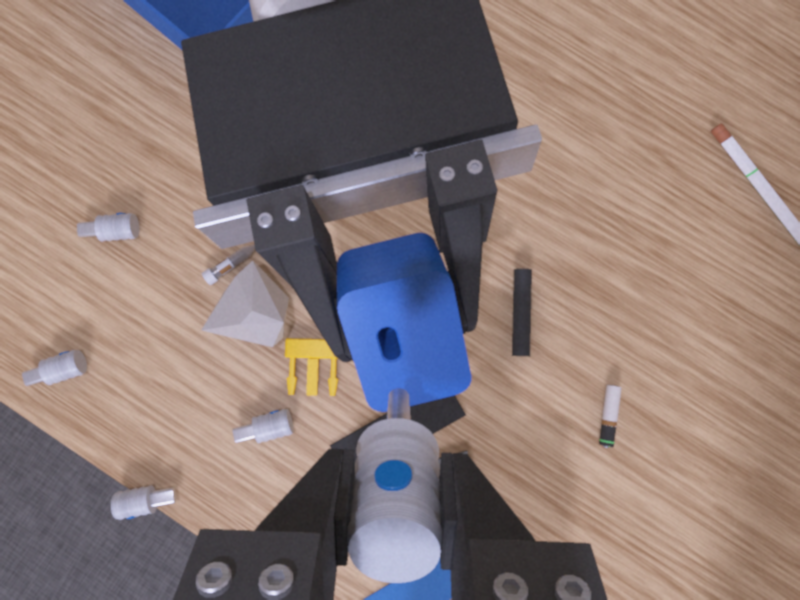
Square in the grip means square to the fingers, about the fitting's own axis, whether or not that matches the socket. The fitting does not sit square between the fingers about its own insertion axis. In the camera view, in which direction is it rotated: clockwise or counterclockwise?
Counterclockwise
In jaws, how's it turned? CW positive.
-4°
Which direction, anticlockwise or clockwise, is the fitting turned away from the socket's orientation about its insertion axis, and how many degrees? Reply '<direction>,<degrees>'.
clockwise,10
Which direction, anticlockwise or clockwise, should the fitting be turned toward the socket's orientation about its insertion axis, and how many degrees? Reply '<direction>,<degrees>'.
anticlockwise,10
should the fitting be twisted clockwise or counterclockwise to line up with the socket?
counterclockwise
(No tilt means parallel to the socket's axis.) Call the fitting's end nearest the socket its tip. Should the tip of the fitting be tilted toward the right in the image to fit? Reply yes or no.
no
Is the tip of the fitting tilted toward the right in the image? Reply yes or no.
yes
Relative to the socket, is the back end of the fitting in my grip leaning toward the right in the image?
No
